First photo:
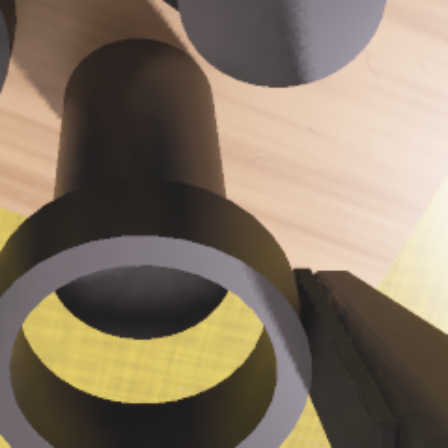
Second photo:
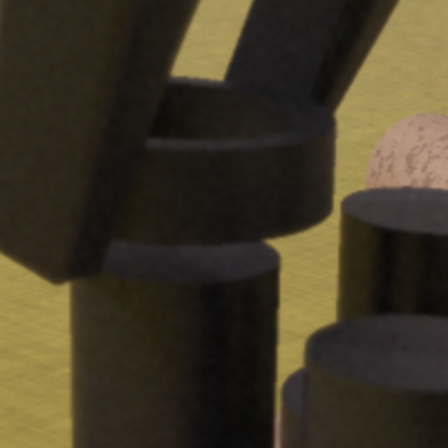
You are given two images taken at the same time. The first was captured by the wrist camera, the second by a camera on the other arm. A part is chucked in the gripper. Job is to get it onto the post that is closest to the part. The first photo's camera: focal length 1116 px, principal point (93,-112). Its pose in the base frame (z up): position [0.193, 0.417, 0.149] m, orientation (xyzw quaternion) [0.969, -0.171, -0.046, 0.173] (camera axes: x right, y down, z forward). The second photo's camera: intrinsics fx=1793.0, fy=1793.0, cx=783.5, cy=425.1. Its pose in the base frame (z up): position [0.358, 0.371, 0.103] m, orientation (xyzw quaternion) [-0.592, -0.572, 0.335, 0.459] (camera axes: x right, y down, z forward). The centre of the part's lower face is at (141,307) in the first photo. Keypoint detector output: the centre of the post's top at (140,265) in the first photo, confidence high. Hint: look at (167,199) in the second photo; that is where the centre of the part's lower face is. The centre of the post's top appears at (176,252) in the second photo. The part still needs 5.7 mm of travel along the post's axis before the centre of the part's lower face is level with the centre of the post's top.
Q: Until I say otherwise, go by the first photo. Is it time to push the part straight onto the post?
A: Yes. It's lined up and straight, so push it straight on.
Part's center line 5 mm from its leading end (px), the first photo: (142,340)
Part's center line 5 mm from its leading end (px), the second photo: (167,153)
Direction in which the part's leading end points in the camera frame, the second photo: [-0.13, 0.93, 0.35]
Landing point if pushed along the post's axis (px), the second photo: (167,250)
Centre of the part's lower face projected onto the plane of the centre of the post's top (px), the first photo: (141,272)
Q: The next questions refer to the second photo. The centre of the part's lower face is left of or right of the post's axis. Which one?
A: Left
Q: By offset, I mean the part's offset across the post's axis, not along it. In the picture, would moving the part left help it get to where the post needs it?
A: No
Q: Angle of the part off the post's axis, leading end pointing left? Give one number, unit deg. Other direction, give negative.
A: 0
